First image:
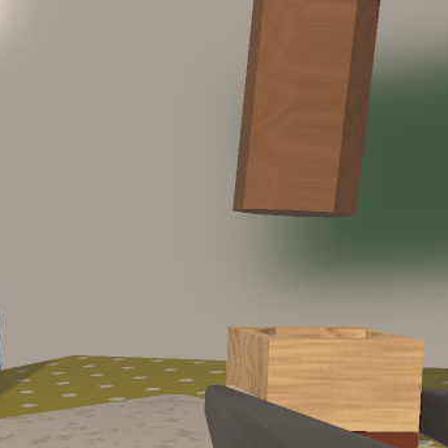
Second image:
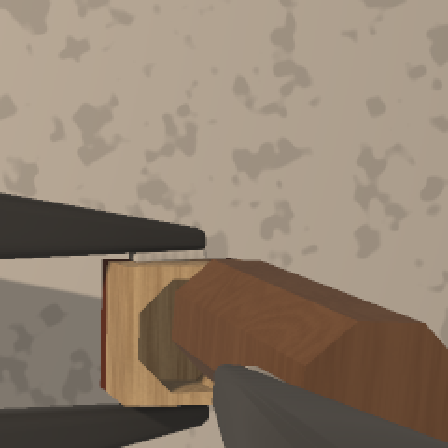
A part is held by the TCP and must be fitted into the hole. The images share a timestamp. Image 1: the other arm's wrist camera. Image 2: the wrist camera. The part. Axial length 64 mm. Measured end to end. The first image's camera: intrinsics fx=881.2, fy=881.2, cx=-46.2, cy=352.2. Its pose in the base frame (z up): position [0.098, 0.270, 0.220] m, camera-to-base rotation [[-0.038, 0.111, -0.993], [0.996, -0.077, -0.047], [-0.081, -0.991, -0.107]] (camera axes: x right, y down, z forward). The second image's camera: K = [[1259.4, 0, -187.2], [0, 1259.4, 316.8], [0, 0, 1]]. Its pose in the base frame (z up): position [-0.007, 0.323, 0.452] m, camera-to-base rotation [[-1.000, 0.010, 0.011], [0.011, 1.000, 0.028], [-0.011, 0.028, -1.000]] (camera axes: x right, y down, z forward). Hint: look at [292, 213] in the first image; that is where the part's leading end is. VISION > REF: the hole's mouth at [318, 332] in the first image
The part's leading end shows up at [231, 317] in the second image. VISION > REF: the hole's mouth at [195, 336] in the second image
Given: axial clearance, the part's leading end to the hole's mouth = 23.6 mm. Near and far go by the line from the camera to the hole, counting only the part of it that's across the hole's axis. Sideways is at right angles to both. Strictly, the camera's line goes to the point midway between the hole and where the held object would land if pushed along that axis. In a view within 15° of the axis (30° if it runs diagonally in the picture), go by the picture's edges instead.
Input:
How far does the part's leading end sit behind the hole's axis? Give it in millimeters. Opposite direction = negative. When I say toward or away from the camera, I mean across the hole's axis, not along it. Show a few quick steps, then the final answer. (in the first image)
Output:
The first image: leading end at [292, 213], hole at [318, 332]
The second image: leading end at [231, 317], hole at [195, 336]
Let g be the gap along the axis, d the offset away from the first image's camera, and s the offset to the right in the first image
s ≈ -5.8 mm
In the first image it looks 23.3 mm out along the axis: 1.0 g + 0.09 d = 23.3
In the second image it looks 4.3 mm out along the axis: 0.3 g + 0.95 d + 0.07 s = 4.3
Solving: g = 23.5 mm, d = -2.5 mm
=> -2.5
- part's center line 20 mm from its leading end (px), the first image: [303, 109]
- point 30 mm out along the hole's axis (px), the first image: [325, 180]
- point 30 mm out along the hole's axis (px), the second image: [244, 356]
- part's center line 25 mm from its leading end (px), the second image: [280, 344]
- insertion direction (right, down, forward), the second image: [0.02, -0.11, 0.99]
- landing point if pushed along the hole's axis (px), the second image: [194, 305]
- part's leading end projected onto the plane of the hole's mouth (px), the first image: [287, 332]
